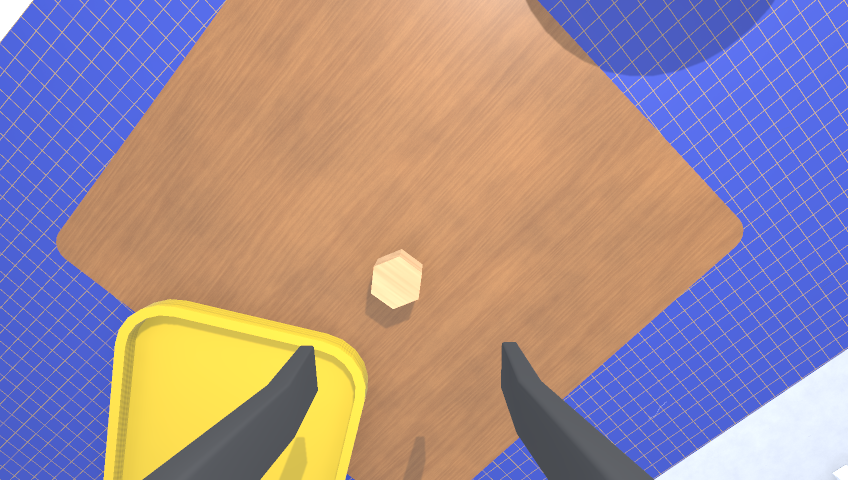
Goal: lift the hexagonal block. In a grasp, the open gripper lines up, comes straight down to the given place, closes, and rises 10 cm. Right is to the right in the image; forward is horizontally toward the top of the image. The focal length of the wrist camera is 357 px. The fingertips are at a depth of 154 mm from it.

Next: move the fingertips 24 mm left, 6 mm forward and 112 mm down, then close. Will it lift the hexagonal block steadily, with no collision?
Yes

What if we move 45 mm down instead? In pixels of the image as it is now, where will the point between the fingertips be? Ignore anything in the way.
[412, 323]

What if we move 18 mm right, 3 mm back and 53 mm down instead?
[444, 322]

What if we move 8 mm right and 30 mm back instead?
[427, 429]

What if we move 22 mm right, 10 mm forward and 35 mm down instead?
[453, 313]
